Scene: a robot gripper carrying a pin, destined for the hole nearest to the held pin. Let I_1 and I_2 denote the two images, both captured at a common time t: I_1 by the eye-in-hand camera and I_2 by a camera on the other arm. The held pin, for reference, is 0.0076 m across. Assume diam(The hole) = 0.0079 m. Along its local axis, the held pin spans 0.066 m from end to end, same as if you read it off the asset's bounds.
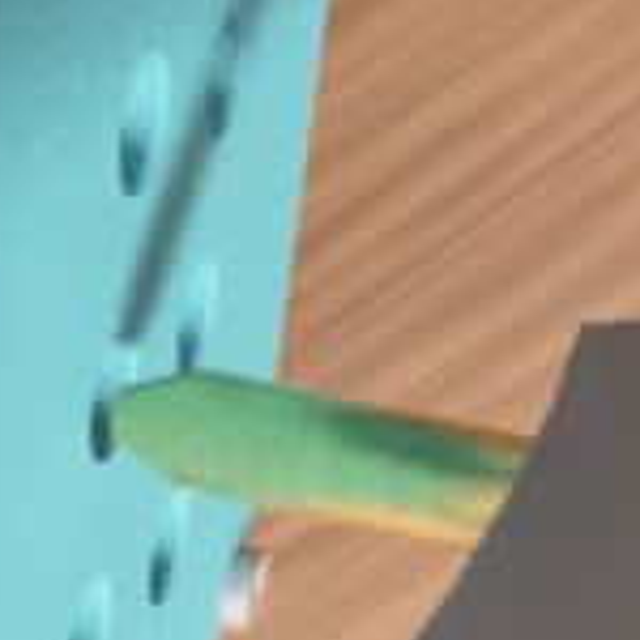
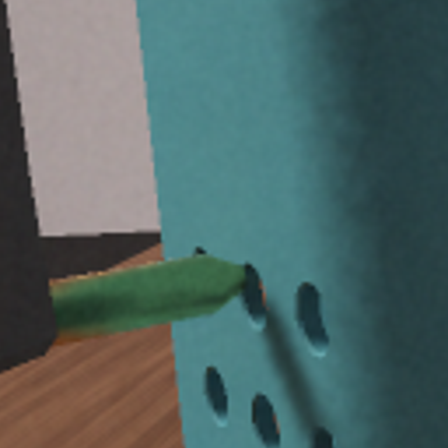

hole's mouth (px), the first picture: (114, 395)
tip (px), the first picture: (120, 413)
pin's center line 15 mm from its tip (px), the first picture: (357, 464)
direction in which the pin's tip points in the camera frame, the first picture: [-0.97, -0.21, 0.09]
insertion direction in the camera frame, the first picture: [-0.97, -0.23, 0.07]
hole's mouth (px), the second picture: (252, 296)
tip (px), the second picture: (240, 277)
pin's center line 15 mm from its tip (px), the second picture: (128, 299)
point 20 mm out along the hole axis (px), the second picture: (100, 328)
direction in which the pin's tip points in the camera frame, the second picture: [0.86, -0.11, 0.49]
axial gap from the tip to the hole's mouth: 1 mm
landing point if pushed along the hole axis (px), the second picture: (250, 276)
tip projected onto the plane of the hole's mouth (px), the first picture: (100, 408)
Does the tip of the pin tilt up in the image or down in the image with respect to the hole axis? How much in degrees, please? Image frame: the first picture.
1° down
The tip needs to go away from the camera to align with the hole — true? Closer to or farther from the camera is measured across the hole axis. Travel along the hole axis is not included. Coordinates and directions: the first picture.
yes
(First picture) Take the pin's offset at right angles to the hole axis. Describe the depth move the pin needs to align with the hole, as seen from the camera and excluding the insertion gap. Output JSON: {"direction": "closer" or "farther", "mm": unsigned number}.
{"direction": "farther", "mm": 2}
